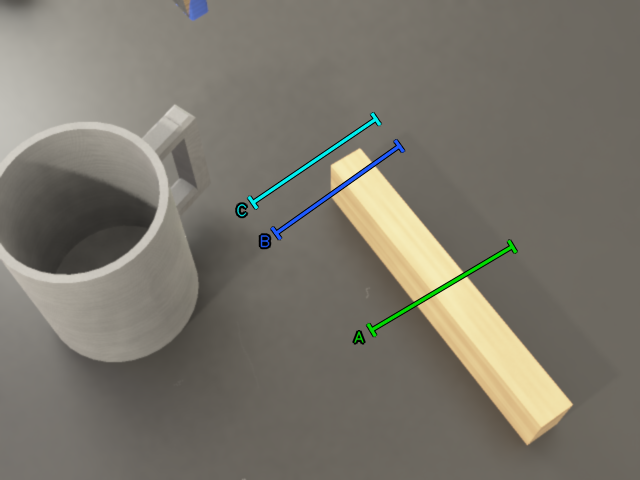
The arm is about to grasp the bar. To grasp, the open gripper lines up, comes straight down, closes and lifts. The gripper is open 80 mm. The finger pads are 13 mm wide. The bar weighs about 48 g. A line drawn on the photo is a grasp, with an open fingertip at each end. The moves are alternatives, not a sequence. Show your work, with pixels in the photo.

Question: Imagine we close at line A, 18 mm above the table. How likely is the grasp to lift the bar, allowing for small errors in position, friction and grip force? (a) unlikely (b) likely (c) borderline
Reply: Open fingertips: (371, 330) and (512, 246)
Way in: clear.
The fingers overlap it by 12 mm from their tips.
Width at the pads: 17 mm
Once gripped, the pads press on it head-on.
Weight: about 48 g
Center of mass: (439, 290), 0 mm horizontally from the middle of where it's gripped
The pads can hold that.
Answer: b

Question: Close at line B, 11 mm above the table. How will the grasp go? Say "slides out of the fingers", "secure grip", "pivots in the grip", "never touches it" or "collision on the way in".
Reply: Open fingertips: (276, 233) and (399, 146)
Way in: clear.
The fingers overlap it by 19 mm from their tips.
Width at the pads: 17 mm
Once gripped, the pads press on it head-on.
Weight: about 48 g
Center of mass: (439, 290), 75 mm horizontally from the middle of where it's gripped
The pads can hold that.
Answer: secure grip
